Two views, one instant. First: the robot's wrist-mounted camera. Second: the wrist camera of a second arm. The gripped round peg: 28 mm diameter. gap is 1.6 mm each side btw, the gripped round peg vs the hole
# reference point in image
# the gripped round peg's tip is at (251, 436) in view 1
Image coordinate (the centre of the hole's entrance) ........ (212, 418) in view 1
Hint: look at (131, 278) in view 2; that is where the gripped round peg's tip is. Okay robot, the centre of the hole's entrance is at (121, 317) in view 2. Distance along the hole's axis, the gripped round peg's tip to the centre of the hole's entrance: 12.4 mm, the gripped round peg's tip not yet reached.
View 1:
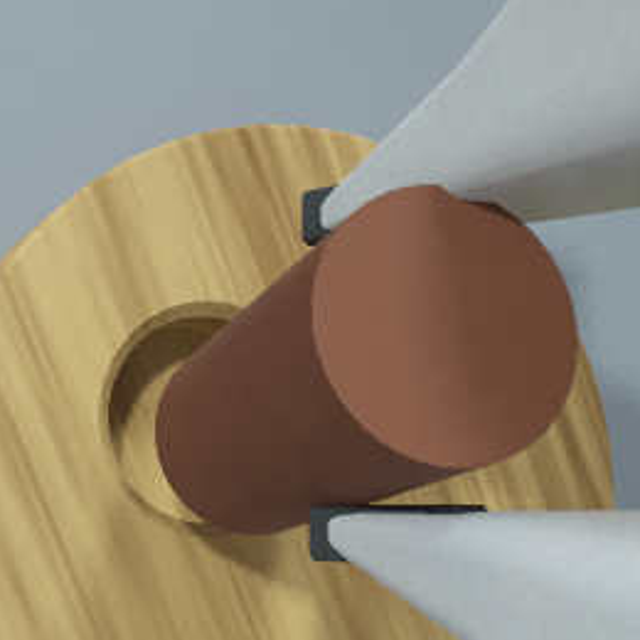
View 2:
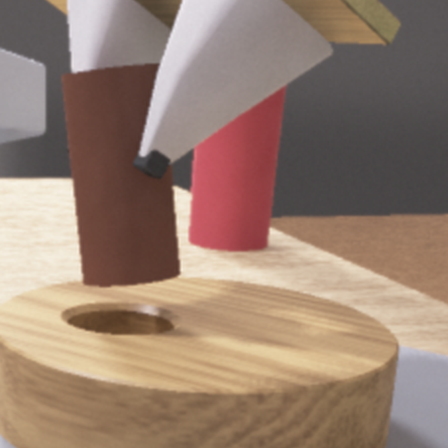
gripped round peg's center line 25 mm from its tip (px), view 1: (319, 397)
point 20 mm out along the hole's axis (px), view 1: (267, 411)
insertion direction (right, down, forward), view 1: [-0.34, 0.03, 0.94]
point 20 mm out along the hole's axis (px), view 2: (124, 250)
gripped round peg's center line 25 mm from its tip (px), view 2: (123, 189)
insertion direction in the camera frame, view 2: [-0.03, 0.95, 0.30]
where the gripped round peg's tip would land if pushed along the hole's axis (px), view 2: (129, 320)
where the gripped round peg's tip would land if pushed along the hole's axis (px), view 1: (218, 439)
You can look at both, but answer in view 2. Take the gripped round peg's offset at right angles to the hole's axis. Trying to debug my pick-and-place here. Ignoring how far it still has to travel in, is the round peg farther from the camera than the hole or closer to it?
Closer
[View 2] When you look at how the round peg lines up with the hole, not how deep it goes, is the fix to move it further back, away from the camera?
Yes
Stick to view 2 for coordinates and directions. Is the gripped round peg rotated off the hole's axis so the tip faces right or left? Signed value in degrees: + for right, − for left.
8
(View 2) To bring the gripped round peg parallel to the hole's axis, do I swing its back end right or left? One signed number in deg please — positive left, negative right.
-8
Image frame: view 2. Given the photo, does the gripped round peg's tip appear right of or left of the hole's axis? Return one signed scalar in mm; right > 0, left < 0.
2.4
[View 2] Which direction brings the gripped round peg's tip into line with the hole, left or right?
left
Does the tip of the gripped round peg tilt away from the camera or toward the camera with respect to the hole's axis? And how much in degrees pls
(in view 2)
toward, 5°
